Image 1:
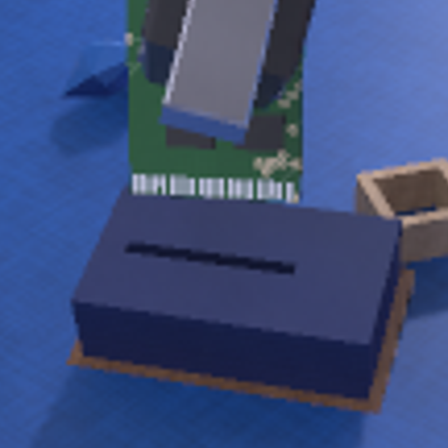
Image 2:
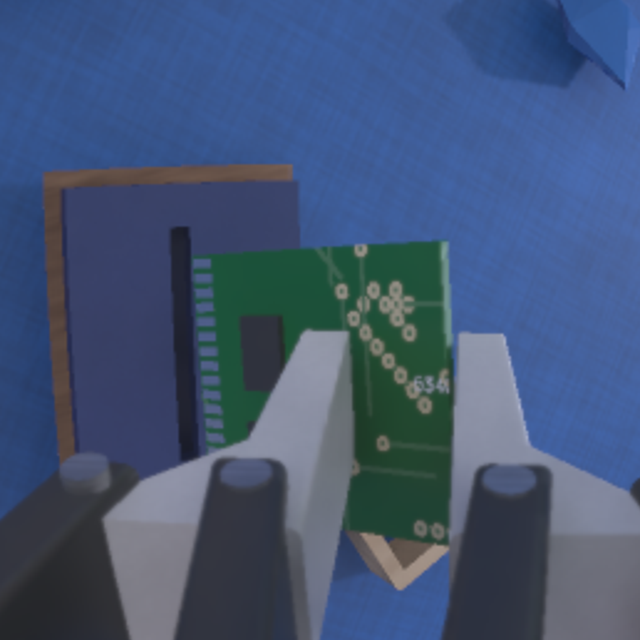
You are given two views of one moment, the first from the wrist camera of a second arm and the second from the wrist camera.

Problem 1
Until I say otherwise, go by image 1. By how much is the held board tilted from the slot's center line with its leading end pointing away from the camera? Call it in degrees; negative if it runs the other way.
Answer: -31

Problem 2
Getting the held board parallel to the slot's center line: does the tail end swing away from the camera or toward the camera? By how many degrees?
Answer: 31° toward

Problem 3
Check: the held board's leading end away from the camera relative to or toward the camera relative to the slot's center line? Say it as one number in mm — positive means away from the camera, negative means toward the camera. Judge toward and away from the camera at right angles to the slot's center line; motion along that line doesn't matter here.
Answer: -1

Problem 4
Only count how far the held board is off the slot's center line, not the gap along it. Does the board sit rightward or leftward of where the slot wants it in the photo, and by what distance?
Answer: Rightward, 2 mm

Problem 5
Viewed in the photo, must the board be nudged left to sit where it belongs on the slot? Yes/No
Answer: Yes

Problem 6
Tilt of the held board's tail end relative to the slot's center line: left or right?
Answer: right
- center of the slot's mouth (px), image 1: (209, 258)
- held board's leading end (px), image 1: (214, 197)
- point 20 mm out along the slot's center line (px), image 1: (201, 185)
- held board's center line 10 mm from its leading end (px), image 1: (214, 147)
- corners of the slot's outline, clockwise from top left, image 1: (128, 241), (296, 264), (293, 275), (124, 251)
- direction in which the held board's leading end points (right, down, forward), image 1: [0.00, 0.95, 0.31]
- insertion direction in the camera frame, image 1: [0.08, 0.66, 0.75]
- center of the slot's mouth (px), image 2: (184, 346)
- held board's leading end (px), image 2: (204, 382)
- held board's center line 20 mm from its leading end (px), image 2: (308, 388)
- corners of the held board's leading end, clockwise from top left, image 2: (191, 255), (200, 255), (219, 503), (211, 506)
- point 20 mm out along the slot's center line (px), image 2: (207, 367)
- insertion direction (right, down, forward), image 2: [-0.41, -0.17, 0.89]
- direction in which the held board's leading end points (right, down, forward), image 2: [-0.82, -0.03, 0.57]
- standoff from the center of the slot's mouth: 17 mm
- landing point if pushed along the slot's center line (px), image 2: (184, 361)
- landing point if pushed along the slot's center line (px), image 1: (220, 259)

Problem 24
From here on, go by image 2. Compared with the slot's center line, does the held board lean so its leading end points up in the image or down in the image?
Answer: down

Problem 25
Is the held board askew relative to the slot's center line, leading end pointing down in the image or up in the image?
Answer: down
